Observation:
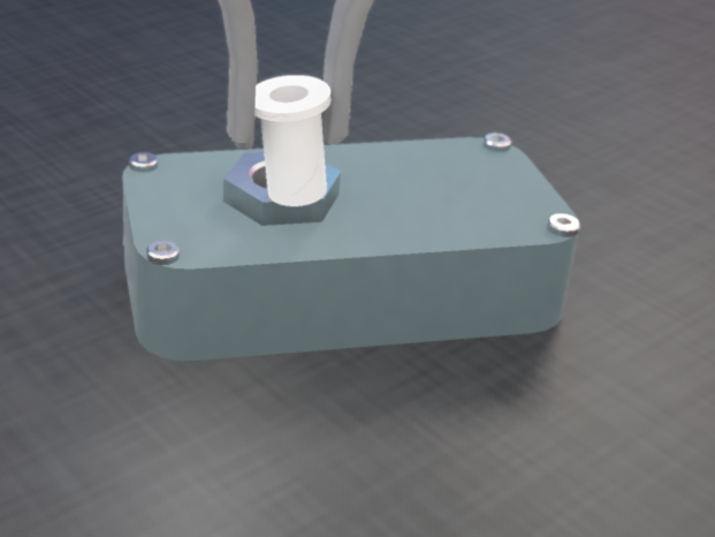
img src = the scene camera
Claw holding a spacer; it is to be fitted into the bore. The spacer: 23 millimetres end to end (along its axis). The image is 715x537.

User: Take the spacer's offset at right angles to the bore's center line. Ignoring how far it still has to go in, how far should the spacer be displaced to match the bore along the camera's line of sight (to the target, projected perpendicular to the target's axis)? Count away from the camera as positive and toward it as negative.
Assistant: +9.5 mm
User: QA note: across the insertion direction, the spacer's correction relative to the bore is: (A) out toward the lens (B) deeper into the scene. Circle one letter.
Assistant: B
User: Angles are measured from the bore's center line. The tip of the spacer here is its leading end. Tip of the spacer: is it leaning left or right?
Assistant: Right.
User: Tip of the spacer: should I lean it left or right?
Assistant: Left.
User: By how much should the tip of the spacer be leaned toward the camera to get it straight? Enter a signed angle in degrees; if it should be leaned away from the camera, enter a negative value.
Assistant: 2°
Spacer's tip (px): [297, 190]
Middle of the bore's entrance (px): [282, 175]
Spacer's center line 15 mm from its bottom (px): [292, 129]
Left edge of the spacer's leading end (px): [268, 192]
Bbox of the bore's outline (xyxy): [252, 160, 313, 189]
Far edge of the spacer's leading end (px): [297, 176]
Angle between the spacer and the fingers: 11 deg
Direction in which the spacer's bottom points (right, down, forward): [0.11, 0.86, 0.51]
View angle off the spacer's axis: 59 deg
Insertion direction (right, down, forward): [-0.02, 0.87, 0.49]
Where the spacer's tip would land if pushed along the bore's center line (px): [297, 196]
